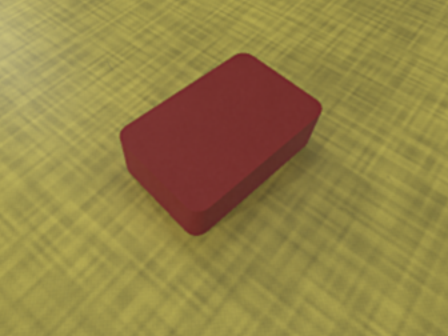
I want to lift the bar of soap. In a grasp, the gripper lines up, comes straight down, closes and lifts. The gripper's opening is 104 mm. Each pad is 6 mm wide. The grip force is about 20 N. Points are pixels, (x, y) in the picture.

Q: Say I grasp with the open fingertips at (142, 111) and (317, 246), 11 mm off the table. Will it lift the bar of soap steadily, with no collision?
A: Yes
